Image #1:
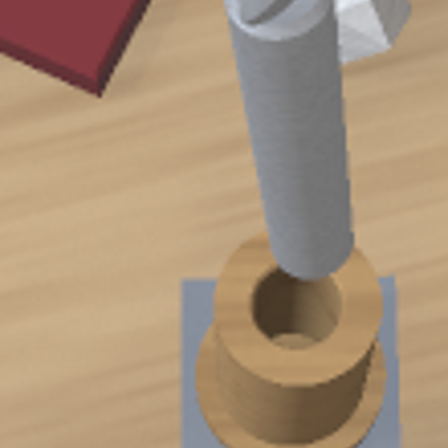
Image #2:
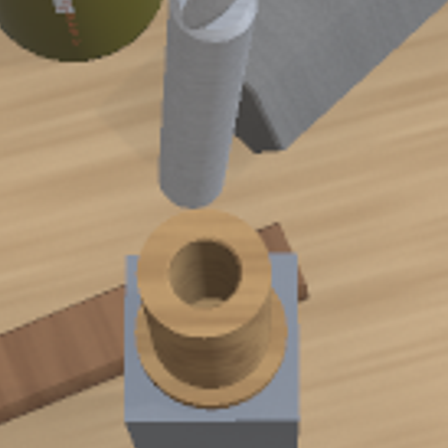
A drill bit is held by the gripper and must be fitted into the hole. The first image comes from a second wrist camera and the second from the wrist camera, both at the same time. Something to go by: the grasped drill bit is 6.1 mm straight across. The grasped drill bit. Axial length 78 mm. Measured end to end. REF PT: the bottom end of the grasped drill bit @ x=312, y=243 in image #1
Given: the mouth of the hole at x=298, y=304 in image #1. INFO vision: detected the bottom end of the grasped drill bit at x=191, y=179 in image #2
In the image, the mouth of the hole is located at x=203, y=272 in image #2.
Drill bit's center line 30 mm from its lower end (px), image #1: x=284, y=31
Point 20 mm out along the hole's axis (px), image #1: x=307, y=214
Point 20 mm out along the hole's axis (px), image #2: x=194, y=198
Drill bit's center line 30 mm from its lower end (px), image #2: x=209, y=29
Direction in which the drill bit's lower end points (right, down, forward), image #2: [-0.08, 0.13, 0.99]
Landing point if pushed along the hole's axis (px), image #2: x=200, y=254
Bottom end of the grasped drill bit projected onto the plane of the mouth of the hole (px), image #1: x=302, y=327
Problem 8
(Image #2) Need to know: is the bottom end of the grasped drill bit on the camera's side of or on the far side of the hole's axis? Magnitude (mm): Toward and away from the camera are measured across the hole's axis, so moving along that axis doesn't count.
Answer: Far side, 2.1 mm
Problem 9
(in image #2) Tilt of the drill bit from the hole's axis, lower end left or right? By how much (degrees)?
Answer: Left, 5 degrees
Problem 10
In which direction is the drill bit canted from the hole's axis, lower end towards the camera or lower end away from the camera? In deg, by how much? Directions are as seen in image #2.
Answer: Away, 3 degrees
